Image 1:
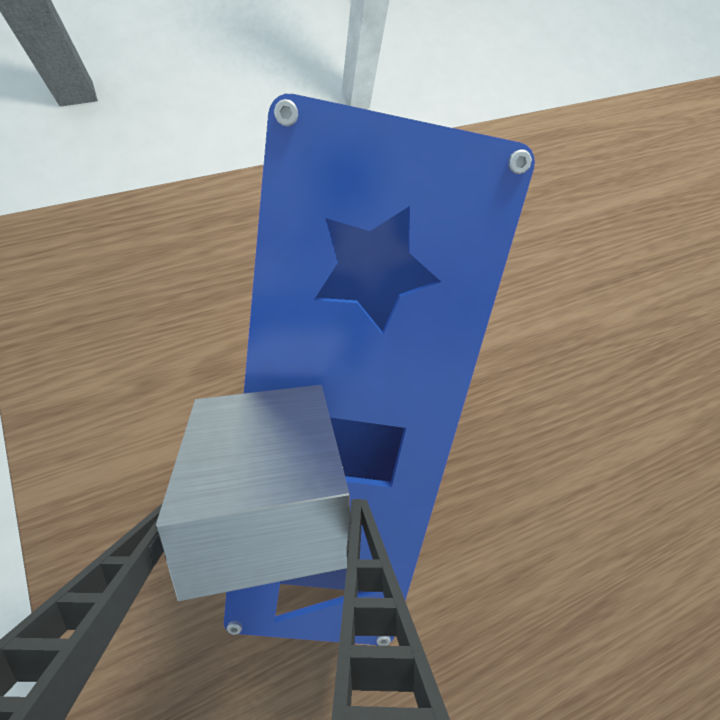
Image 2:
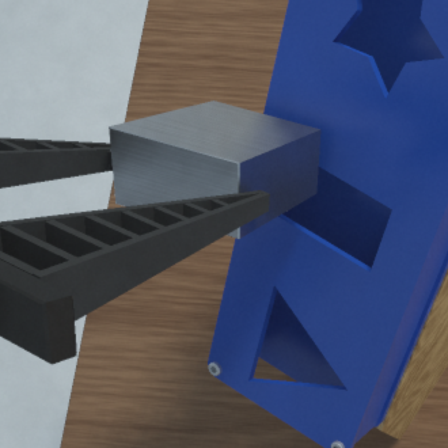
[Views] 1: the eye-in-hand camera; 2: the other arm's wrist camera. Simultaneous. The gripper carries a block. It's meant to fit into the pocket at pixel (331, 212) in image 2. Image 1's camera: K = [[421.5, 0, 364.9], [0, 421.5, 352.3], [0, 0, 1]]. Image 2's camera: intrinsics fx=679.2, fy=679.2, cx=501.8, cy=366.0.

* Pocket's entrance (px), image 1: [340, 451]
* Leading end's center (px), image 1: [264, 421]
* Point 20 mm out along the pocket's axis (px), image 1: [340, 483]
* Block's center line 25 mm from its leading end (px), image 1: [263, 464]
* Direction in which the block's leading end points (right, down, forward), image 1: [-0.21, -0.39, 0.90]
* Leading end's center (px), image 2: [266, 147]
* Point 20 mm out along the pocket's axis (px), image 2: [301, 222]
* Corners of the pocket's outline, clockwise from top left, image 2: [292, 150], [392, 209], [370, 272], [275, 215]
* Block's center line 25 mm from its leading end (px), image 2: [231, 161]
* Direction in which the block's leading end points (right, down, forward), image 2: [0.20, -0.48, 0.86]
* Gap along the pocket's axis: 7.1 mm
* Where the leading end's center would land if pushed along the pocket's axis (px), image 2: [278, 145]
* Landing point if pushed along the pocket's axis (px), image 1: [267, 411]
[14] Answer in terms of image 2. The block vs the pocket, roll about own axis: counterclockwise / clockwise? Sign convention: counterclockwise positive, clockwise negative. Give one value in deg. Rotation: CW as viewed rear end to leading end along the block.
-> 12
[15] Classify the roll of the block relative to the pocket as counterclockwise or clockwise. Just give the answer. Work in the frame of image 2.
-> Counterclockwise
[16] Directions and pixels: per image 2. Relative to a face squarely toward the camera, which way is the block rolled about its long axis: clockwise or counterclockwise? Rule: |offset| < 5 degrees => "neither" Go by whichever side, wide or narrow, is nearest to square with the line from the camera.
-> Clockwise
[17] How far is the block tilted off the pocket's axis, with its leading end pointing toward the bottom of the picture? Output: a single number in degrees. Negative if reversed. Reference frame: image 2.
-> -6
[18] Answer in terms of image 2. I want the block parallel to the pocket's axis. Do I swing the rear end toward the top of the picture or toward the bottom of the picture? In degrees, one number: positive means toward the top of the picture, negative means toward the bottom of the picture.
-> 6
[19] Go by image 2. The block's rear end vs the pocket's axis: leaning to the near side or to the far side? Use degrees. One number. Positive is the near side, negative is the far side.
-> 7
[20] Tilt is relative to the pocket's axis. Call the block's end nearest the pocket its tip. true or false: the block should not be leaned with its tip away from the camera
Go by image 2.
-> true
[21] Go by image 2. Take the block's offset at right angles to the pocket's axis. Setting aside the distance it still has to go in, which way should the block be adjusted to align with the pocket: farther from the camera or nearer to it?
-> Nearer
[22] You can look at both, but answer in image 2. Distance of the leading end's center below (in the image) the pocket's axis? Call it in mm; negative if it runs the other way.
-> -29.6
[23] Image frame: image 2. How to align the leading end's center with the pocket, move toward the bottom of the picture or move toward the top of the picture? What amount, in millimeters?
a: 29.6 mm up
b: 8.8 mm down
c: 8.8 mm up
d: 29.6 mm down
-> d
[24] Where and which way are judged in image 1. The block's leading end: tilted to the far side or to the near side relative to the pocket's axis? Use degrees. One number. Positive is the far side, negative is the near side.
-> 0
